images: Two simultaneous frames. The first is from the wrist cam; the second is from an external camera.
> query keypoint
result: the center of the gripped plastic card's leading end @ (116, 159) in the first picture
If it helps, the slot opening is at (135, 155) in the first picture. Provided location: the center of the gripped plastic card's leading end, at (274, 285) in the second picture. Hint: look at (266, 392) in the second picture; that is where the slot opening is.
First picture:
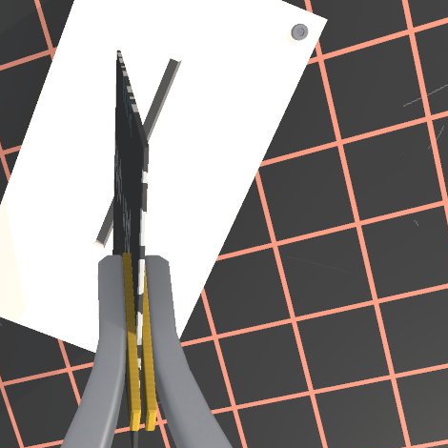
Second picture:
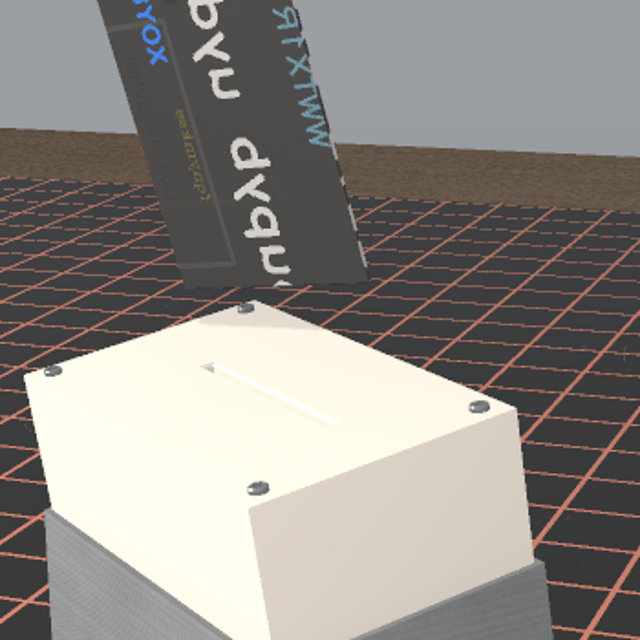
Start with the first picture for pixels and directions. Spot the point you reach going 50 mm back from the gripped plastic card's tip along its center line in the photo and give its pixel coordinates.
(127, 231)
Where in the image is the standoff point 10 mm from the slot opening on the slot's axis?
(135, 161)
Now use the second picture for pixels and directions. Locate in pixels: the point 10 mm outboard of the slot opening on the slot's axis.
(259, 350)
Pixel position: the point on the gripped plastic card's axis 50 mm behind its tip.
(210, 64)
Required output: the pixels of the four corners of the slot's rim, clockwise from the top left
(203, 366), (212, 363), (335, 422), (325, 426)
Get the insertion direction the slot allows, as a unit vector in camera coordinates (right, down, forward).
[0.15, 0.92, 0.37]
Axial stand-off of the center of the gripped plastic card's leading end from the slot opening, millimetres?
23.5 mm
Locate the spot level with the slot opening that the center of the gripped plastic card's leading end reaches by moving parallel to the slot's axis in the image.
(290, 385)
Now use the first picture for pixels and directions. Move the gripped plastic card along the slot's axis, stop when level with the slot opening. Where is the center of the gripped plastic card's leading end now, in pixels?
(116, 145)
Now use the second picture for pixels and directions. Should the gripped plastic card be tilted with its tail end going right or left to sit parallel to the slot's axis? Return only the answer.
Right
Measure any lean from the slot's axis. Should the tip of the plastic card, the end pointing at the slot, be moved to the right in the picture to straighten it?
No
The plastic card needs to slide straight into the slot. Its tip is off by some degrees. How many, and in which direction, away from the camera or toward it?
2.2 degrees, toward the camera.
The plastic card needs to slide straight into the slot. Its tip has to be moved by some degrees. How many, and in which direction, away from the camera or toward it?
2.2 degrees, away from the camera.
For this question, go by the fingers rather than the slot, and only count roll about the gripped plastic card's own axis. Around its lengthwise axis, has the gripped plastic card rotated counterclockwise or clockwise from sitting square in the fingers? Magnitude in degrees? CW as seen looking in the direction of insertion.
0.0°
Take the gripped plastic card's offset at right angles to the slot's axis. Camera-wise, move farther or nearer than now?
Nearer
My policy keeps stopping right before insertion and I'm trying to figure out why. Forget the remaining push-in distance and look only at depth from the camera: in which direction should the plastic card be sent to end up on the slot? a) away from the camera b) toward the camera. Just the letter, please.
b
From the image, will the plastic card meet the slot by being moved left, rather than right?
Yes
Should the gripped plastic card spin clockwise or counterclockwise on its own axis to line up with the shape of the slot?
Clockwise
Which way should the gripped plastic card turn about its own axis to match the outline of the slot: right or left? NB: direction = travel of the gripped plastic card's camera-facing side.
Left
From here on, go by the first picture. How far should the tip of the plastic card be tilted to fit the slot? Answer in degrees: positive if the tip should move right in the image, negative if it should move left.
+2.9°
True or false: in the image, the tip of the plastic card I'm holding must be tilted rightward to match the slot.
True
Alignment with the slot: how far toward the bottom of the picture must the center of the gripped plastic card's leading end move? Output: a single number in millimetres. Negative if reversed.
2.8
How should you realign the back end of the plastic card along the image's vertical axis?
Tilt it up
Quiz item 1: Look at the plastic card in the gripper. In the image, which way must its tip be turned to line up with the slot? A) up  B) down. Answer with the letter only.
B
